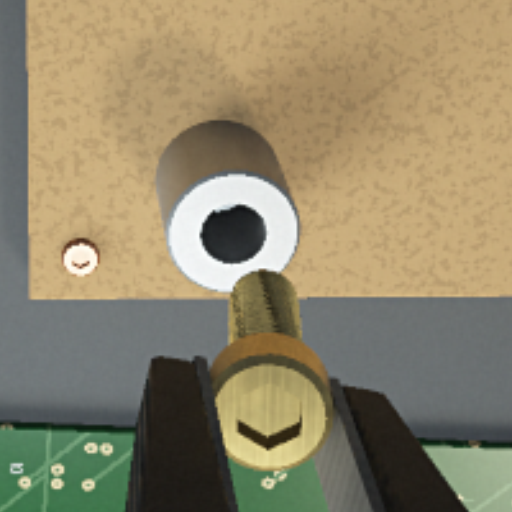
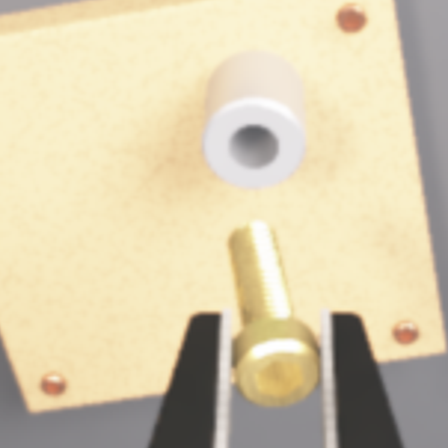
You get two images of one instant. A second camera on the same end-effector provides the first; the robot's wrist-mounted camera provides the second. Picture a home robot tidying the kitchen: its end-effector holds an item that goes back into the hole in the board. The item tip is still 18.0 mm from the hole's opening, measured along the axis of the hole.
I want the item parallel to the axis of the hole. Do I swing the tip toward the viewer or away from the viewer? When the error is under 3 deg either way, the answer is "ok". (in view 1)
toward

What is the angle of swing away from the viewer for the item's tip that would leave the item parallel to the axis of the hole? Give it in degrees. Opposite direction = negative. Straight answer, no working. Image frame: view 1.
-7.2

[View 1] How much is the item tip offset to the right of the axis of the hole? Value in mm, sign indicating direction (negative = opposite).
0.9

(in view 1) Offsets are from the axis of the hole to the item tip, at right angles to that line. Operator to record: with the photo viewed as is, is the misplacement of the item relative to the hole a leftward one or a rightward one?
Rightward

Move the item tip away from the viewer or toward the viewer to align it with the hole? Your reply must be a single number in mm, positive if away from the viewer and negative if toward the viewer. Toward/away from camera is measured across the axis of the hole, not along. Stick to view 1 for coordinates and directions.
1.8

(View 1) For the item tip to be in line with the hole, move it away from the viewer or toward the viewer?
away

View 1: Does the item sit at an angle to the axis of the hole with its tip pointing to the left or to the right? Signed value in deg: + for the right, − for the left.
5.0
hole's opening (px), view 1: [233, 234]
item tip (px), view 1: [263, 299]
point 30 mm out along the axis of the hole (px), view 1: [278, 391]
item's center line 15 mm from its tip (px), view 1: [266, 370]
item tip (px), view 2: [251, 240]
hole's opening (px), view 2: [253, 147]
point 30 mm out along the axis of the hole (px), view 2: [250, 288]
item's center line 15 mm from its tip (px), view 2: [269, 326]
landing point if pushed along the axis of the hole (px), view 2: [253, 160]
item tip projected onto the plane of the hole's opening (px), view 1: [238, 215]
